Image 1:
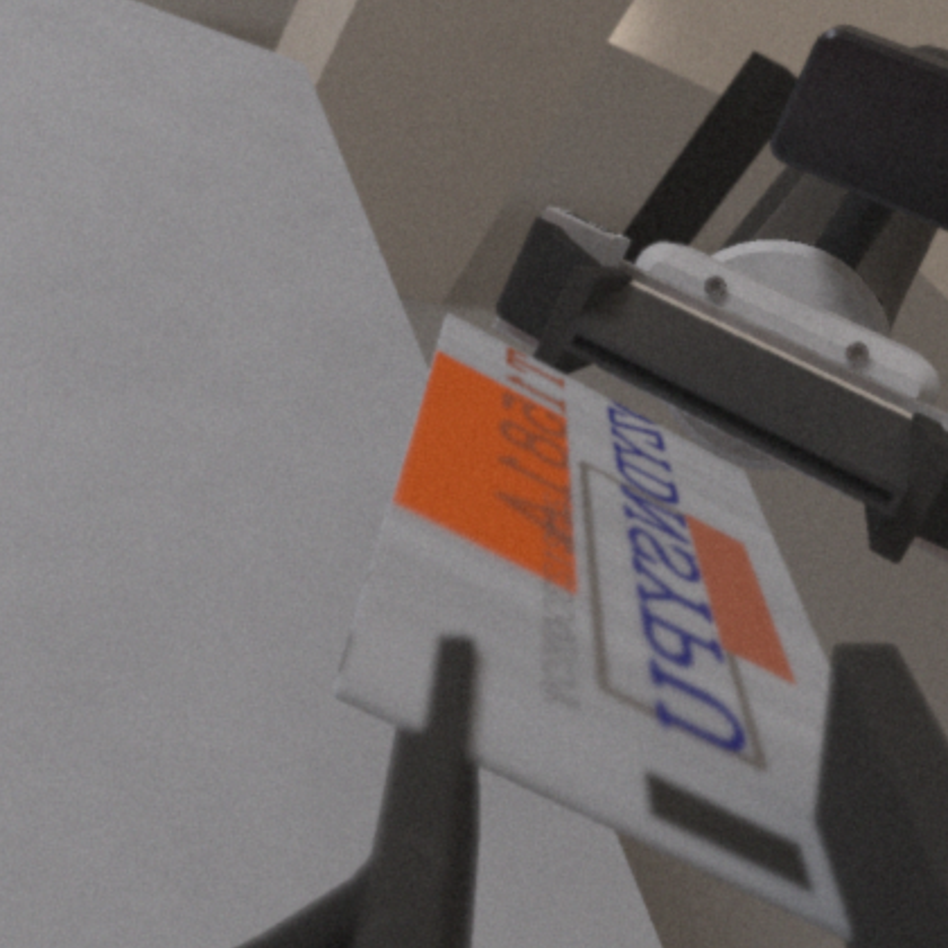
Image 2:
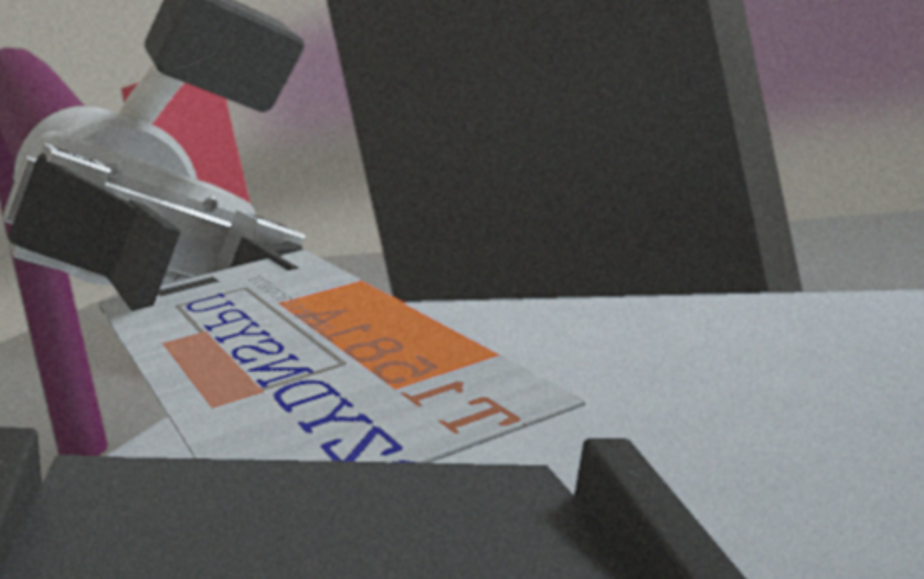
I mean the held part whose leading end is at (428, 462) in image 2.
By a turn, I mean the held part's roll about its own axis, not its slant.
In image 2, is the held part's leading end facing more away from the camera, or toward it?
toward
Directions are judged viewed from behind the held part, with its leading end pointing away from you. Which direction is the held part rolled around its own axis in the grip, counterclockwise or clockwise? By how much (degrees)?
29° clockwise
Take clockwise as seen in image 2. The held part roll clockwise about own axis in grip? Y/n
no
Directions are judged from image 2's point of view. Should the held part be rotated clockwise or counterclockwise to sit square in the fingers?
clockwise
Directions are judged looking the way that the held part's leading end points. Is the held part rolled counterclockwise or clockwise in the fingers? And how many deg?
29° clockwise
